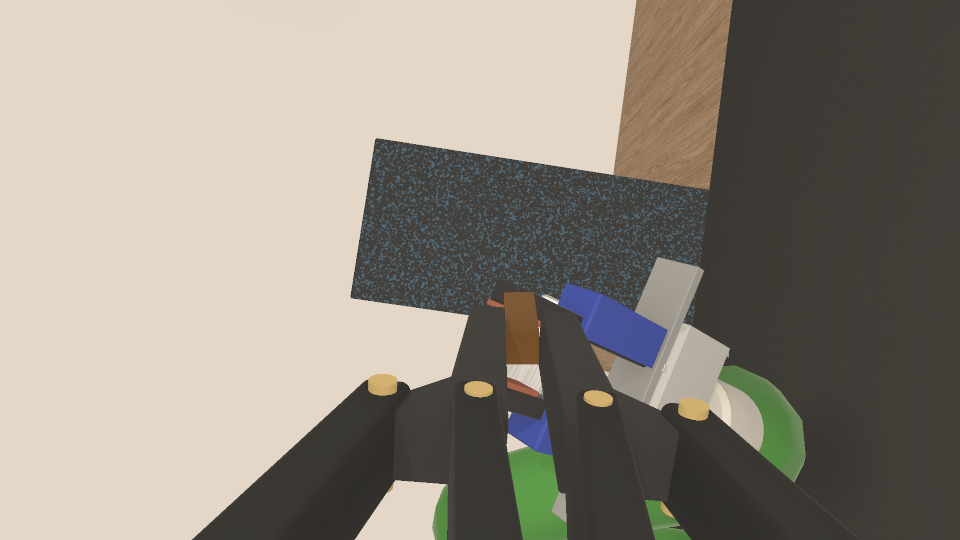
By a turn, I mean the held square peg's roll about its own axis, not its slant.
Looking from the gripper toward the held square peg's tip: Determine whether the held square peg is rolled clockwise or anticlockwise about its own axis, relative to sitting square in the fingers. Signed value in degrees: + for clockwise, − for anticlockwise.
-6
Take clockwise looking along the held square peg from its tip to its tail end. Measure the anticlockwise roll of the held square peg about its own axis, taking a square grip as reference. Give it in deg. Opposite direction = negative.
-6
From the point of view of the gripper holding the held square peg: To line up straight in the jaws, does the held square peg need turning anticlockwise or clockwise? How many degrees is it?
clockwise, 6 deg
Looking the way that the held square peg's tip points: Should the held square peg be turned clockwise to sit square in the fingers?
yes
